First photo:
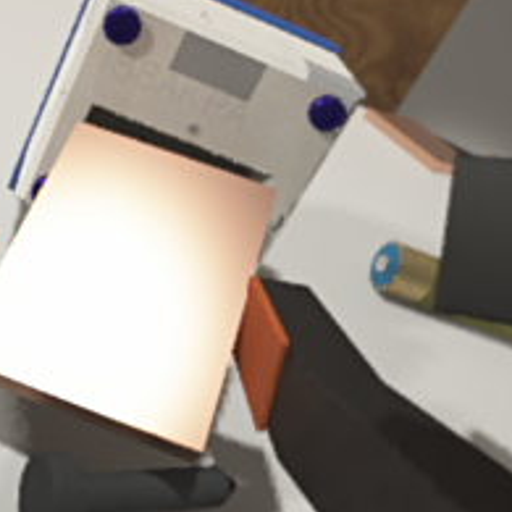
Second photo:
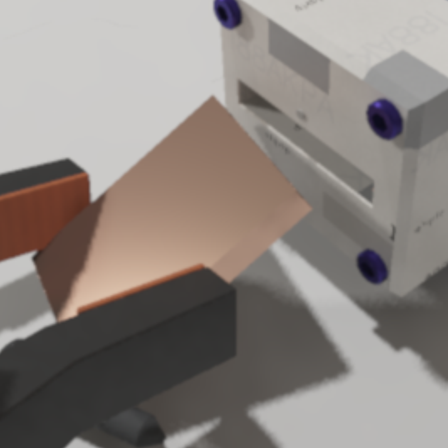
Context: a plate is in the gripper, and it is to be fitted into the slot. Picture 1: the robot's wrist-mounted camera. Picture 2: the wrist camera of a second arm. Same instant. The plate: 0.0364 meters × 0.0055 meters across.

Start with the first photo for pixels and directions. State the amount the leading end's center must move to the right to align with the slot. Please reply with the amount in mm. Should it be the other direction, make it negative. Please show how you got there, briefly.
Leading end at x=173, y=163, slot at x=178, y=155
Gap along the axis ≈ 8.2 mm
Pushed straight in, it lands at x=171, y=144
Its miss has a component of 5.3 px to the left
Scale that way ≈ 5.38 px/mm
Offset = 5.3 / 5.38 = 1.0 mm
=> 1.0
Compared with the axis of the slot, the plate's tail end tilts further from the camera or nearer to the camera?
further
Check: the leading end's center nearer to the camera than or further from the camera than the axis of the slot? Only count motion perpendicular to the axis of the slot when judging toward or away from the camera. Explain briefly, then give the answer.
The first photo: leading end at x=173, y=163, slot at x=178, y=155
The second photo: leading end at x=259, y=147, slot at x=301, y=139
Let g be the gap along the axis, d the offset away from the first photo's camera, and s the offset to the right in the first photo
s ≈ -1.0 mm
In the first photo it looks 1.3 mm out along the axis: 0.43 g + 0.9 d + 0.01 s = 1.3
In the second photo it looks 7.2 mm out along the axis: 0.87 g + 0.15 d - 0.47 s = 7.2
Solving: g = 8.2 mm, d = -2.4 mm
=> nearer
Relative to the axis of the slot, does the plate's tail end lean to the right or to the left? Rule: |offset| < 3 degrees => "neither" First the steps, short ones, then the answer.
Leading end at x=173, y=163
30 mm back along its center line: x=116, y=305
If it were straight, that would be at x=184, y=255
The difference has a component of 76.5 px to the left
At about 6.78 px/mm, that's 76.5 / 6.78 = 11.3 mm
Its tail end leans asin(11.3 / 30) = 22° that way, so its leading end points to the right
=> left
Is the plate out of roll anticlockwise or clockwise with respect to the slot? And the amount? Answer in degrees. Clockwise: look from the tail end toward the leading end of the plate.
anticlockwise, 13 degrees
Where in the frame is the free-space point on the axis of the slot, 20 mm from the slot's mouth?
x=185, y=207
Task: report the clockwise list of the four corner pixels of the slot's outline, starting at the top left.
x=93, y=104, x=273, y=177, x=258, y=203, x=80, y=132
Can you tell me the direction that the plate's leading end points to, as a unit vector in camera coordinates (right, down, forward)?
[0.34, -0.73, 0.59]
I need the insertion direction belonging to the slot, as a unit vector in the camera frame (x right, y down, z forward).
[0.02, -0.45, 0.89]
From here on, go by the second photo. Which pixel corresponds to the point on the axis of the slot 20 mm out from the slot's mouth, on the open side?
x=214, y=189
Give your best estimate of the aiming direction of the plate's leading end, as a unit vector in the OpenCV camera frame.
[0.75, -0.67, -0.02]
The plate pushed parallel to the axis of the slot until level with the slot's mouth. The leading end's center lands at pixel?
x=293, y=127
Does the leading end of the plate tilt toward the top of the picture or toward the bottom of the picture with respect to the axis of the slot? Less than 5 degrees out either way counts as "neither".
up
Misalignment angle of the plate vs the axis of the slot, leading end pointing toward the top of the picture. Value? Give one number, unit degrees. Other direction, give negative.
12
